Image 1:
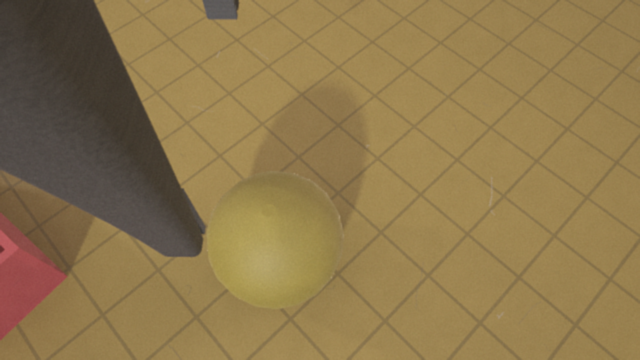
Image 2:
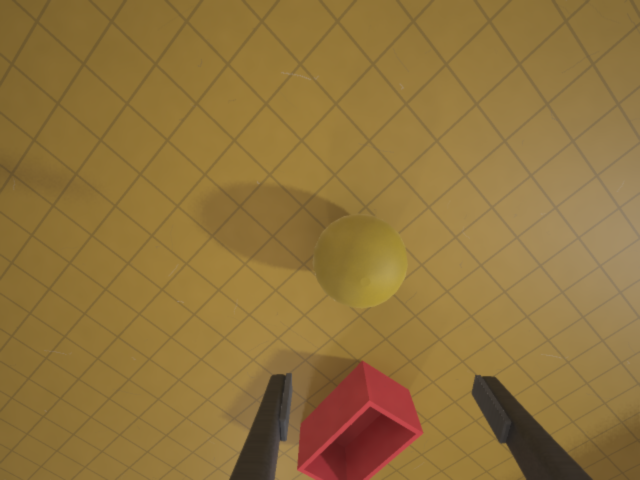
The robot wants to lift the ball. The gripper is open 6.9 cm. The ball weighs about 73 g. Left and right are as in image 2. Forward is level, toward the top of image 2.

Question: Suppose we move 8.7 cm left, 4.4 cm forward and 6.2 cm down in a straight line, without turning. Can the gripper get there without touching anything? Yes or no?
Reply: Yes
